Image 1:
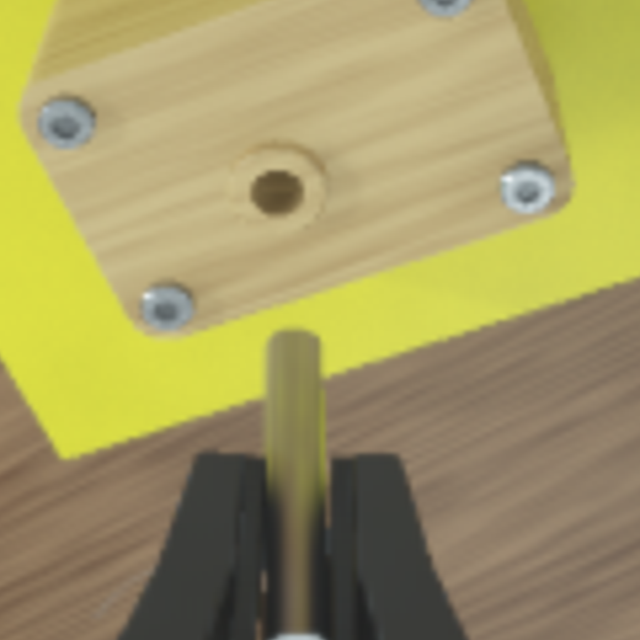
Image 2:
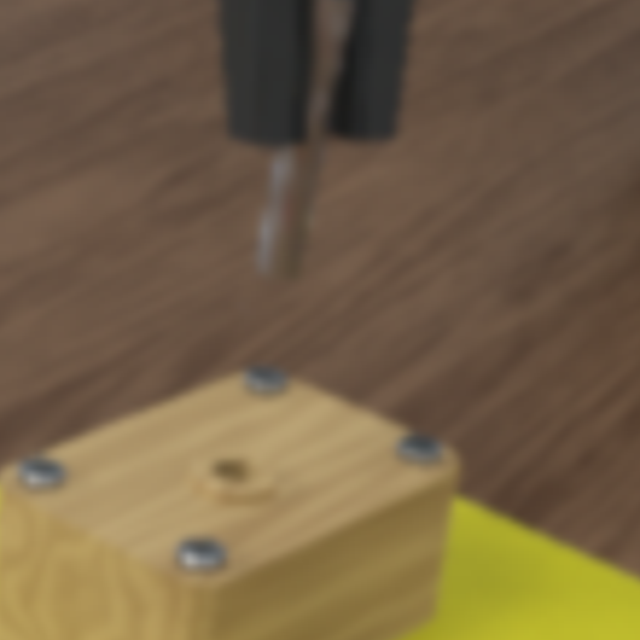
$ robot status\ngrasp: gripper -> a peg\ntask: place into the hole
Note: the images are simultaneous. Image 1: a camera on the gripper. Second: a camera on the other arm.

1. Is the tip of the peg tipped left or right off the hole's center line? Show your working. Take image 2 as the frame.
Tip at [277, 269]
30 mm back along its center line: [321, 48]
If it were straight, that would be at [304, 42]
The difference has a component of 17.9 px right
At about 8.25 px/mm, that's 17.9 / 8.25 = 2.2 mm
Its back end leans asin(2.2 / 30) = 4° that way, so its tip points left
Final answer: Left
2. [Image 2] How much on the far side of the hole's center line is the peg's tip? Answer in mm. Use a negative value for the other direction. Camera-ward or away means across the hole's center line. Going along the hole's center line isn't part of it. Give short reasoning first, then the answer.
Image 2: tip at [277, 269], hole at [235, 470]
Image 1: tip at [293, 348], hole at [277, 193]
Let g be the gap along the axis, d the offset away from image 2's camera, and s the offset to the right in image 2
s ≈ 2.5 mm
In image 2 it looks 25.9 mm out along the axis: 0.89 g + 0.45 d = 25.9
In image 1 it looks 15.4 mm out along the axis: 0.54 g - 0.75 d + 0.38 s = 15.4
Solving: g = 28.5 mm, d = 1.2 mm
Final answer: 1.2
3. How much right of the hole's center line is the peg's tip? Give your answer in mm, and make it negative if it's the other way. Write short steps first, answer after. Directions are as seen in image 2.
Tip at [277, 269], hole at [235, 470]
Gap along the axis ≈ 28.4 mm
Pushed straight in, it lands at [254, 468]
Its miss has a component of 19.1 px right
Scale that way ≈ 7.61 px/mm
Offset = 19.1 / 7.61 = 2.5 mm
Final answer: 2.5
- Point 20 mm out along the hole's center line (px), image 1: [269, 296]
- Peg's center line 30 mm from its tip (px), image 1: [296, 584]
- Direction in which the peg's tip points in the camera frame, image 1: [-0.05, -0.53, 0.85]
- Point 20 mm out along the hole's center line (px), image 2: [250, 331]
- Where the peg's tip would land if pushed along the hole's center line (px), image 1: [301, 195]
